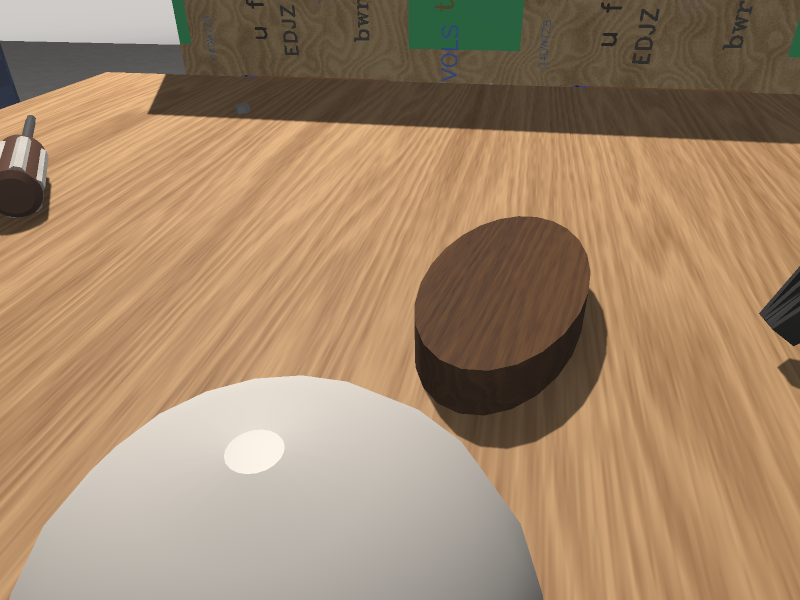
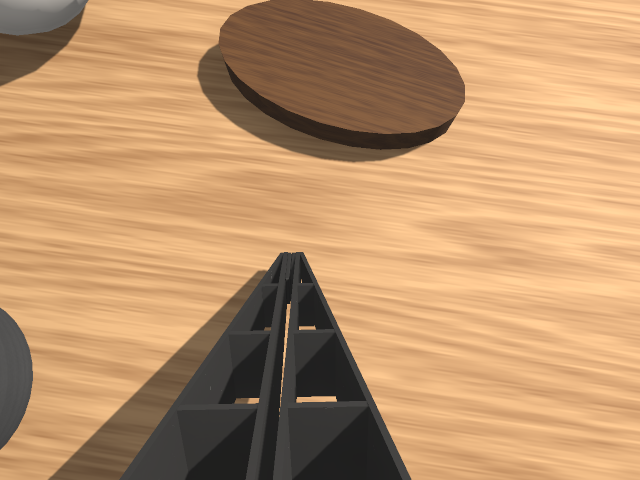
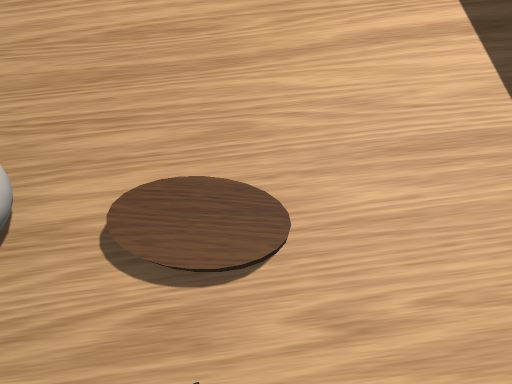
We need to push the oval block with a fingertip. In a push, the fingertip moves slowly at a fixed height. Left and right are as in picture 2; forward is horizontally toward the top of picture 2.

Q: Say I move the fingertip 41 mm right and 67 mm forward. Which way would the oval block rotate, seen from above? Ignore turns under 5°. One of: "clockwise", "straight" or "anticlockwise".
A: anticlockwise
